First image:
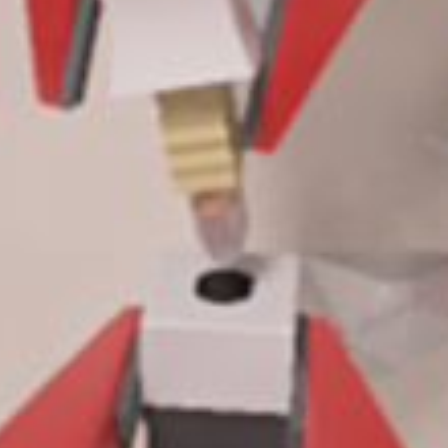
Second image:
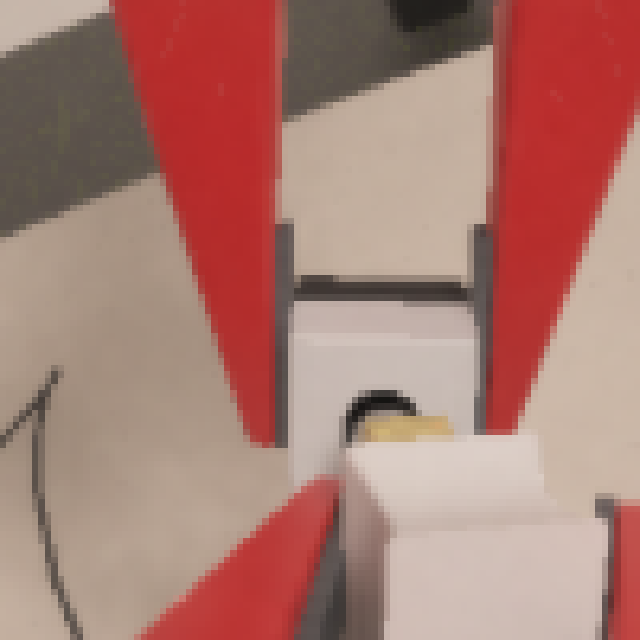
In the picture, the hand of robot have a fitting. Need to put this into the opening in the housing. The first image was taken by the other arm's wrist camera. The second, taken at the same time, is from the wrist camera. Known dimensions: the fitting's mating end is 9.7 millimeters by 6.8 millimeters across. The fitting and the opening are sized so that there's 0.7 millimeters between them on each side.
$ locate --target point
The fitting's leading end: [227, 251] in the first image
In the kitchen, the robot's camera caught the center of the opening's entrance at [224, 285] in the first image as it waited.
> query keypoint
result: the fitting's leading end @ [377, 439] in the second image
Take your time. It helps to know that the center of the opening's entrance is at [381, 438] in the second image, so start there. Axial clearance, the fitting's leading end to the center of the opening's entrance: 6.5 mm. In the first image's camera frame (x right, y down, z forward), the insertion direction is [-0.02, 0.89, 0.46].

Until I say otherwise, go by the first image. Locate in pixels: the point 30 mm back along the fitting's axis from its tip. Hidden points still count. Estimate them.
[185, 35]
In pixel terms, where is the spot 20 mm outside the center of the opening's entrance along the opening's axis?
[226, 151]
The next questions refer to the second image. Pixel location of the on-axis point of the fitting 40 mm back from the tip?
[480, 627]
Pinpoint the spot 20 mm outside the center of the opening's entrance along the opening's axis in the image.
[385, 517]
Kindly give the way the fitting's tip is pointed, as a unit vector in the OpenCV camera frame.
[-0.29, -0.39, 0.88]
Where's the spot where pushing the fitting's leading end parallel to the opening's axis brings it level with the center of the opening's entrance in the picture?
[376, 416]
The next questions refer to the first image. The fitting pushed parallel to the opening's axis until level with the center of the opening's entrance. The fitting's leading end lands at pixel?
[227, 294]
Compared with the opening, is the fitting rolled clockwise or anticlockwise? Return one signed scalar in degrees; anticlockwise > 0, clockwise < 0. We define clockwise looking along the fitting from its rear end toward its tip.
0
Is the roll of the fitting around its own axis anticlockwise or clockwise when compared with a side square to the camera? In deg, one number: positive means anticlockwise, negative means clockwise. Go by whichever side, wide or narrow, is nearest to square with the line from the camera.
-10
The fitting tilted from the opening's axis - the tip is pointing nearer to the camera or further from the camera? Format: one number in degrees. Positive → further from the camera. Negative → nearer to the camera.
-1
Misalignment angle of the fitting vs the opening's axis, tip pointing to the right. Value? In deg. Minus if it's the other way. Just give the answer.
+11
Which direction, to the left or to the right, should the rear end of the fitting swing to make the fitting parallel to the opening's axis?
right
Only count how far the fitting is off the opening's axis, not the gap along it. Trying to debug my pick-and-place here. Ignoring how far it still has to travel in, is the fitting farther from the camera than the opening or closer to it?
Closer
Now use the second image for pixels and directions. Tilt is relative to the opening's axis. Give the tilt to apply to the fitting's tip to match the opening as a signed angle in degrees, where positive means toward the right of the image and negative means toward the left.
+11°
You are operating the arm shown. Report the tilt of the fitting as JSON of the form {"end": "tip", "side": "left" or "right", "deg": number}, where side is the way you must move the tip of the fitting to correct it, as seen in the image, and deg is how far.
{"end": "tip", "side": "right", "deg": 11}
